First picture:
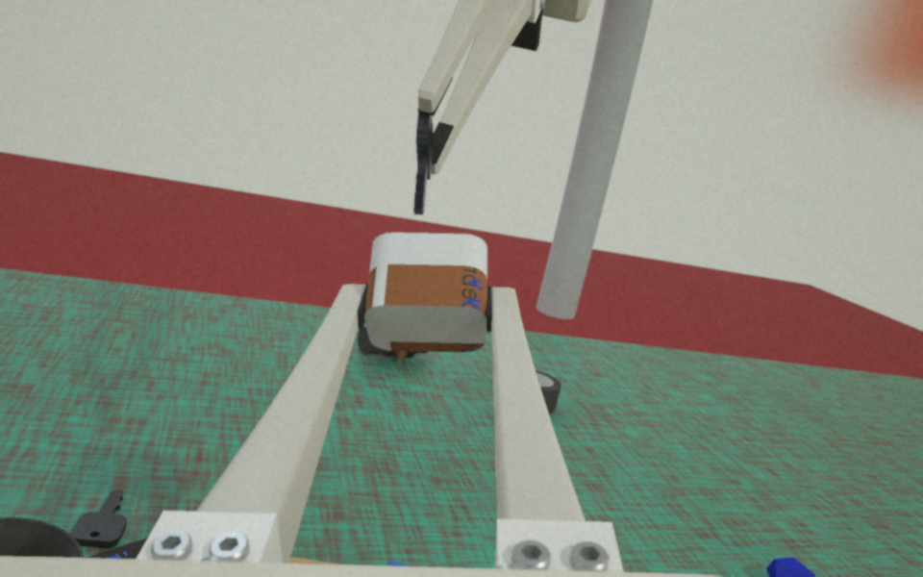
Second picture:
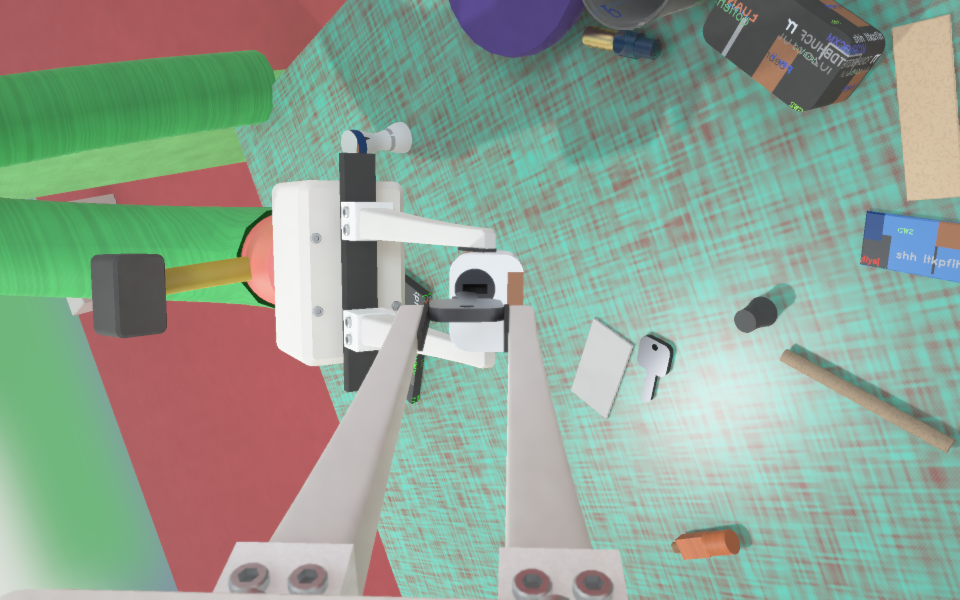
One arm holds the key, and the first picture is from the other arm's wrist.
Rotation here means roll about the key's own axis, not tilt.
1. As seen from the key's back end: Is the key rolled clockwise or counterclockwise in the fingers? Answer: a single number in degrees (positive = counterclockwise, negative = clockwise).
0
